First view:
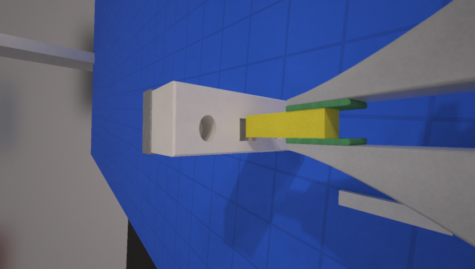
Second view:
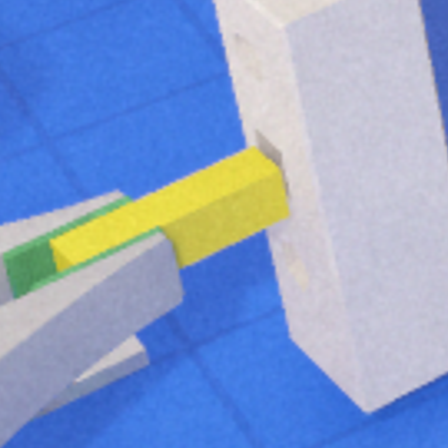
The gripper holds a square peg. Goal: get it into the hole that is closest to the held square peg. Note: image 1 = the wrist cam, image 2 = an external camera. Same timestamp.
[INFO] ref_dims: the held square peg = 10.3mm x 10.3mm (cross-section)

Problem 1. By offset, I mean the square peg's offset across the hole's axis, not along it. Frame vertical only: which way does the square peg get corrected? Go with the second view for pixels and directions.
Toward the top

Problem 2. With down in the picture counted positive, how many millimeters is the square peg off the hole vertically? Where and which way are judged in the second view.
3 mm
